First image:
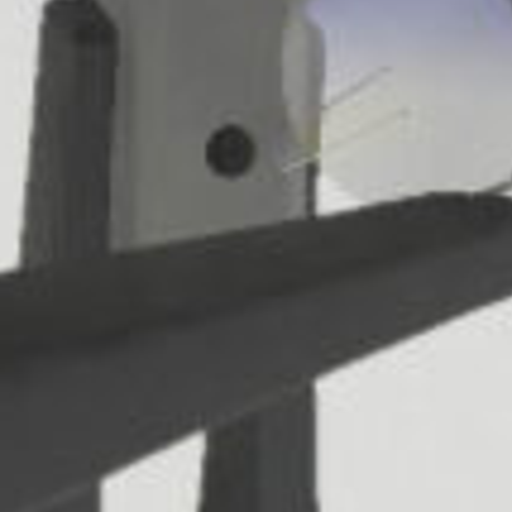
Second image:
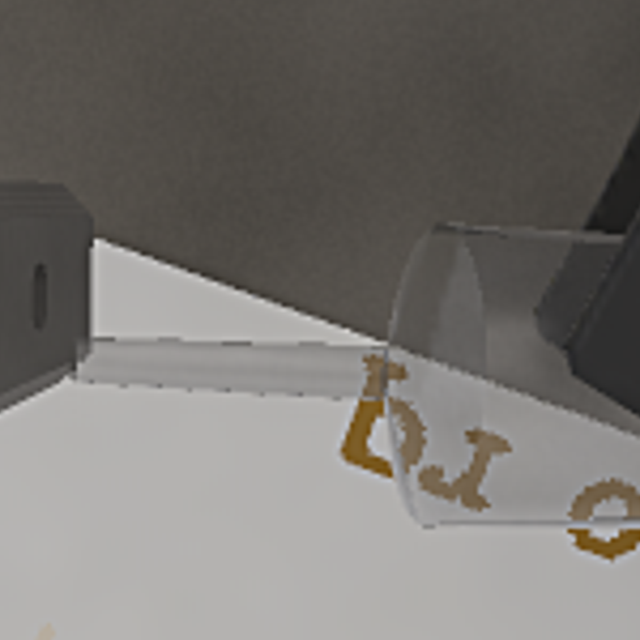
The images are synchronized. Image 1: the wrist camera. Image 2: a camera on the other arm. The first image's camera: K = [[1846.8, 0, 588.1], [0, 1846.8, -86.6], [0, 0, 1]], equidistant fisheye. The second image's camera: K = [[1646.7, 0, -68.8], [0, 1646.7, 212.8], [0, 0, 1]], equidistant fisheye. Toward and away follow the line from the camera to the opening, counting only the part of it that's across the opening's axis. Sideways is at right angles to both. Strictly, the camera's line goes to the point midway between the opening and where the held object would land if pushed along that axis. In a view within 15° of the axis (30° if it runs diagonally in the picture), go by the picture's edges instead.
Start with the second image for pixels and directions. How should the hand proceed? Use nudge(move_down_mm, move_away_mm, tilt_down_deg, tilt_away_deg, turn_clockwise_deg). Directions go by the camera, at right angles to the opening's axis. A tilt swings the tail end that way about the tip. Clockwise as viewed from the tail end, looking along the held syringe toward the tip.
nudge(-4.0, -0.4, -1, -19, 0)

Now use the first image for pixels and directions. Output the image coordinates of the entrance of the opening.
(231, 151)

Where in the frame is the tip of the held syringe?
(285, 152)

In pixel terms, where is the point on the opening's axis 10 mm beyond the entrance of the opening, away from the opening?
(271, 167)

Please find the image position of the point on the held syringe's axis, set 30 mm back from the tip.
(446, 62)

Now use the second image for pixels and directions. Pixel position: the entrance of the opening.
(39, 297)

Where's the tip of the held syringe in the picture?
(73, 359)

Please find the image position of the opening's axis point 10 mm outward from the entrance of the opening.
(192, 300)

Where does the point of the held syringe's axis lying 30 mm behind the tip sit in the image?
(505, 378)

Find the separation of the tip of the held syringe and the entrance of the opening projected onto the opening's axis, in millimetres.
2.3 mm

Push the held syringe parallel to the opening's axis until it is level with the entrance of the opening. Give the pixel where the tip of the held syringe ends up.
(39, 358)

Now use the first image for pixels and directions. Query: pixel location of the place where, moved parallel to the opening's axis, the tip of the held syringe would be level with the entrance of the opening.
(276, 148)

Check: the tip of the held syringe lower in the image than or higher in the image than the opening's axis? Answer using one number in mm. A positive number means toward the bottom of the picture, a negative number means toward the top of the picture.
-1.5

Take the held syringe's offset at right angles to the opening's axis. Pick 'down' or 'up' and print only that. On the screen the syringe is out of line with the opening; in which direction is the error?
up
